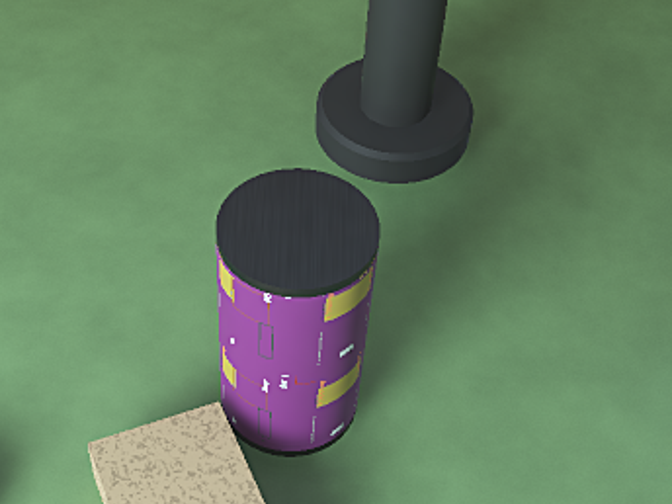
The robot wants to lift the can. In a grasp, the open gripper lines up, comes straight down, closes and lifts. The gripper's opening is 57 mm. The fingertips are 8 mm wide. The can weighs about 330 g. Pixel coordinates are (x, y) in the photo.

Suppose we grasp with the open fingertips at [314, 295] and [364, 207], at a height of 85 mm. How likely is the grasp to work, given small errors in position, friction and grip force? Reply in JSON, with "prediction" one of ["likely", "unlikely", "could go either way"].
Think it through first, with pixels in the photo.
Way in: a finger hits the can at [327, 239].
Answer: {"prediction": "unlikely"}
